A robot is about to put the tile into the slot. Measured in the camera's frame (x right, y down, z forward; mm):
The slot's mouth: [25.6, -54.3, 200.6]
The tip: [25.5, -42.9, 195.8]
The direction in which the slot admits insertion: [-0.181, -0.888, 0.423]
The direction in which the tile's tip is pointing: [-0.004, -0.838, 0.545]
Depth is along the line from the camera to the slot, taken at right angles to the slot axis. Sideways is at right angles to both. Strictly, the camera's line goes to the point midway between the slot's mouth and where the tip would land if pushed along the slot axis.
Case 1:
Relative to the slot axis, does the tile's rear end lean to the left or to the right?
left
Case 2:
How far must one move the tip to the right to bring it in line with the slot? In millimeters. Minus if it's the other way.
+2
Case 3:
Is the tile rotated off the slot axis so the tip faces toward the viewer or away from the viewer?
away
